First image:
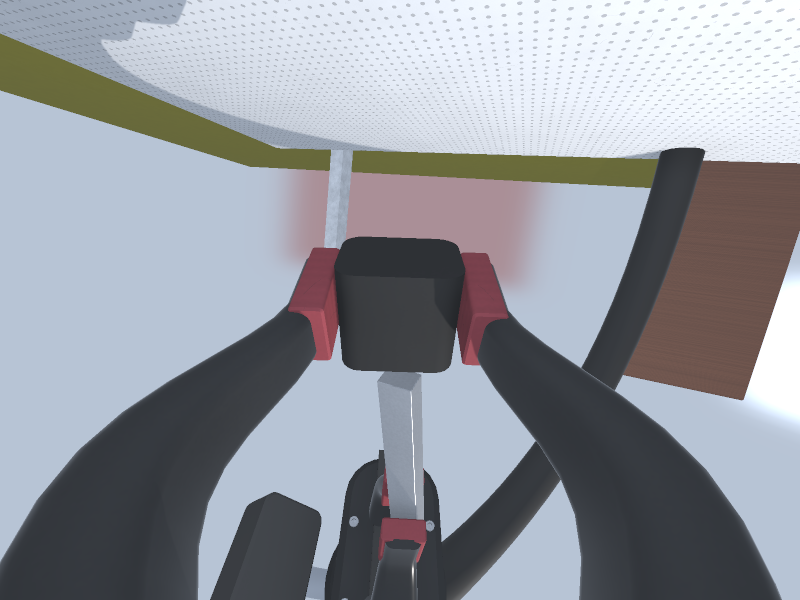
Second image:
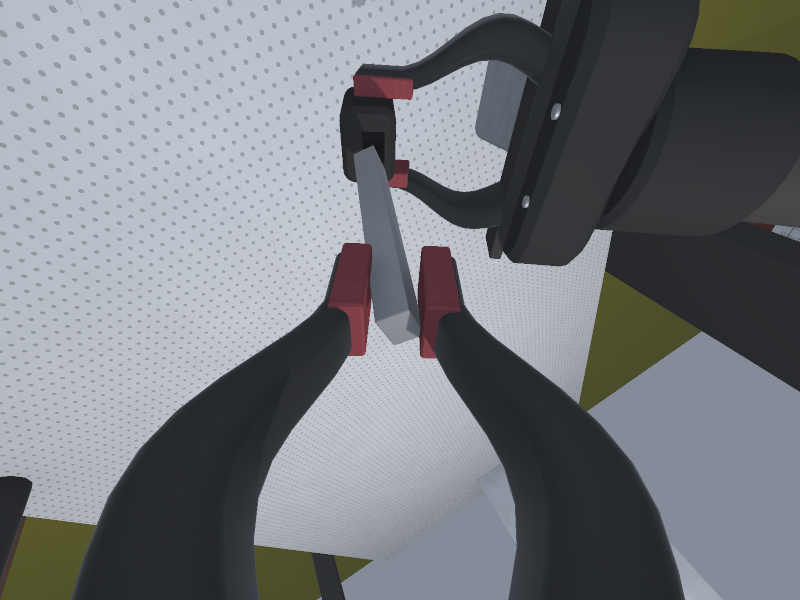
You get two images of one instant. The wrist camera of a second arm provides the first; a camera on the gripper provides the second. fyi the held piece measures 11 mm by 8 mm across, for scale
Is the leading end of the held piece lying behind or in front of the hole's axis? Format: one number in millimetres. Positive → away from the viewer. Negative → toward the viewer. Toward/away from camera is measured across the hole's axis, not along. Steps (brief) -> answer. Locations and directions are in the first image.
The first image: leading end at [399, 377], hole at [394, 353]
The second image: leading end at [369, 163], hole at [373, 147]
Let g be the gap along the axis, d the offset away from the first image's camera, and s the offset to the right in the first image
s ≈ 1.6 mm
In the first image it looks 6.9 mm out along the axis: 0.74 g - 0.67 d + 0.01 s = 6.9
In the second image it looks -1.3 mm across the axis (right is positive): -1.0 d + 0.01 s = -1.3
Solving: g = 10.5 mm, d = 1.3 mm
Answer: +1.3
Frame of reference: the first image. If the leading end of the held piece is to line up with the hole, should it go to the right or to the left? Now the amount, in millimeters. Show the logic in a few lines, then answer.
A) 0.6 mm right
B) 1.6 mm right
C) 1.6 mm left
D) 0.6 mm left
Leading end at [399, 377], hole at [394, 353]
Gap along the axis ≈ 10.5 mm
Pushed straight in, it lands at [400, 350]
Its miss has a component of 5.6 px to the right
Scale that way ≈ 3.61 px/mm
Offset = 5.6 / 3.61 = 1.6 mm
Answer: C
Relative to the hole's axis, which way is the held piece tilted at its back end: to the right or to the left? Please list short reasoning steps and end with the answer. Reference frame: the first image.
Leading end at [399, 377]
50 mm back along its center line: [405, 484]
If it were straight, that would be at [395, 471]
The difference has a component of 10.2 px to the right
At about 2.7 px/mm, that's 10.2 / 2.7 = 3.8 mm
Its back end leans asin(3.8 / 50) = 4° that way, so its leading end points to the left
Answer: Right
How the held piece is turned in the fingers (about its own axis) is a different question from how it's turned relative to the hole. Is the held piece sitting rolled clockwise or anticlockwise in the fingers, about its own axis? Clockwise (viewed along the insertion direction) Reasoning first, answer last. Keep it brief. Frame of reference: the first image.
Across its leading end, its midline runs from [382, 372] to [416, 382]
Square in the fingers, that would run from [380, 377] to [418, 377]
So it's rolled about 24° anticlockwise
Answer: Anticlockwise
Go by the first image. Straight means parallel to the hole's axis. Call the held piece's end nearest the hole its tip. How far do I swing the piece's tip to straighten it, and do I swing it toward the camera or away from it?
5°, toward the camera
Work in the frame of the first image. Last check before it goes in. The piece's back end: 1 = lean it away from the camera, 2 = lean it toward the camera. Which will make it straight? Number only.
1
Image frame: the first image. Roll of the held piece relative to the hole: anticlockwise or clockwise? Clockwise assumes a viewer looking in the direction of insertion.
Anticlockwise
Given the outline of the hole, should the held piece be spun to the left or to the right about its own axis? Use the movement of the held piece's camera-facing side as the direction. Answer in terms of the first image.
Right
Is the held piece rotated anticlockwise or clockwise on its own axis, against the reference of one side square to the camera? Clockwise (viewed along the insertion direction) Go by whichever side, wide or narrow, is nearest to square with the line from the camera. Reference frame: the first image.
Anticlockwise
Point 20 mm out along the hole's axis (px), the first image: [393, 402]
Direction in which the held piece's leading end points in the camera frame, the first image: [-0.04, -0.89, -0.46]
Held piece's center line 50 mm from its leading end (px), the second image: [386, 254]
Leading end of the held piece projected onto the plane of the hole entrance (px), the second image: [369, 151]
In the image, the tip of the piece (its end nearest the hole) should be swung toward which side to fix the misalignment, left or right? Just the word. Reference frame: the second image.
right
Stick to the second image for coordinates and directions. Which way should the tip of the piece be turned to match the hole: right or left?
Right
